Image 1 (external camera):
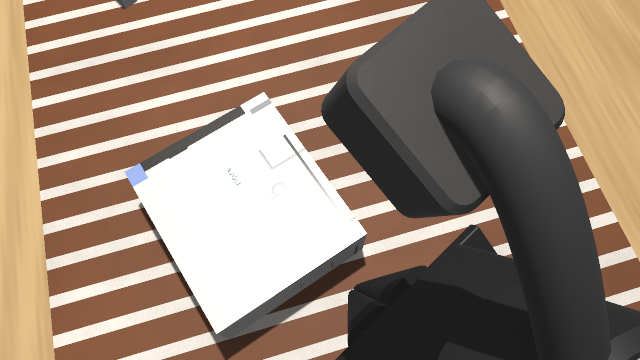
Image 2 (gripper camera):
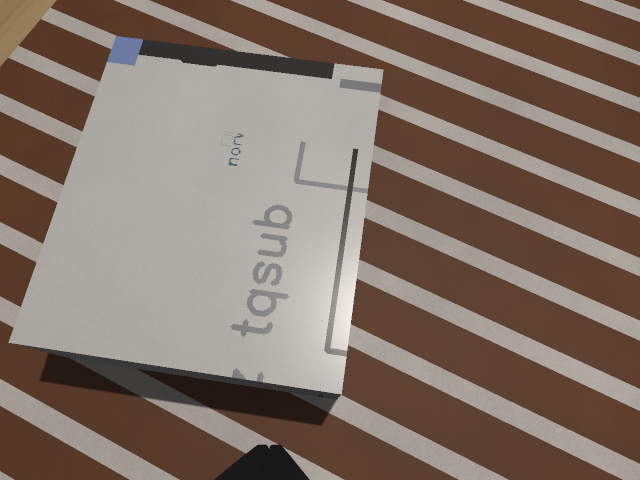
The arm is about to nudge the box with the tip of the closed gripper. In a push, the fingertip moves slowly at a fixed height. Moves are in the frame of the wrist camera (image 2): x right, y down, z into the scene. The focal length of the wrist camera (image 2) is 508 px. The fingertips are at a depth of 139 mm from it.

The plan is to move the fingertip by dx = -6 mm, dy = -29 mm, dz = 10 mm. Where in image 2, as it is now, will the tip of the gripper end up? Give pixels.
[251, 339]

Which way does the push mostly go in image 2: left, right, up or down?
up

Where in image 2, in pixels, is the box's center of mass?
[225, 215]

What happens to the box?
It slides along with almost no turn.
